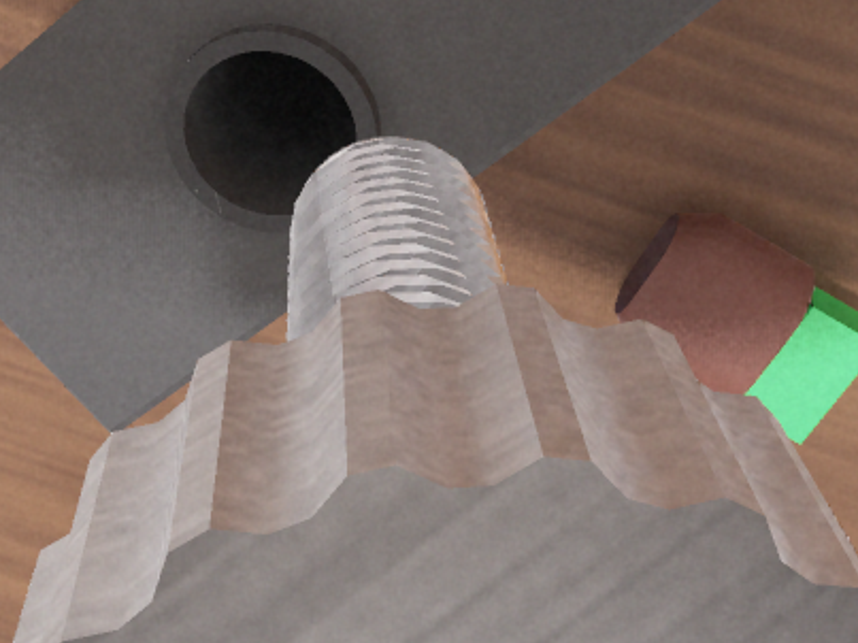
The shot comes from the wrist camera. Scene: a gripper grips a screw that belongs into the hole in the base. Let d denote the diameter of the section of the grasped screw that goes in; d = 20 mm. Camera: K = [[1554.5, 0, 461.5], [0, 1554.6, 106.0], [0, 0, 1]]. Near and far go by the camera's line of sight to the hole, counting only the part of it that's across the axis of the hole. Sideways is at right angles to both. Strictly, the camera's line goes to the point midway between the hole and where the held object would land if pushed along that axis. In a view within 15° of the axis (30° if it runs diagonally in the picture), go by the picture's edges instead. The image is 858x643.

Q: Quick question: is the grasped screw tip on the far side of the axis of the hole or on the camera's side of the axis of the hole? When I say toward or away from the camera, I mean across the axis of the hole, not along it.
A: Camera's side

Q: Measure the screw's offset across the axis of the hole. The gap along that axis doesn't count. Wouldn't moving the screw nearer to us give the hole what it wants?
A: No

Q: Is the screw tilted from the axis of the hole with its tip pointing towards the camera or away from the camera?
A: Away

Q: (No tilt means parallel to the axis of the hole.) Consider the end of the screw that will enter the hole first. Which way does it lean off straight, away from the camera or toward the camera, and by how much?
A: Away from the camera, 9.2°

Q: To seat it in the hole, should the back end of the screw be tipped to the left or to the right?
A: left
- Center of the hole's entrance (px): (269, 134)
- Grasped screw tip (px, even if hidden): (389, 225)
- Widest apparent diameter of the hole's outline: 178 px
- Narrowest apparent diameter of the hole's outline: 158 px
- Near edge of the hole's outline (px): (306, 62)
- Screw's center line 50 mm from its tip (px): (422, 489)
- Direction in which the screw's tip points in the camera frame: [-0.09, -0.30, 0.95]
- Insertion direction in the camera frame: [0.13, -0.36, 0.93]
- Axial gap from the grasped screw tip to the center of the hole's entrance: 25 mm
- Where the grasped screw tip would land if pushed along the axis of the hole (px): (427, 133)
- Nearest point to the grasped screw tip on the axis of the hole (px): (210, 225)
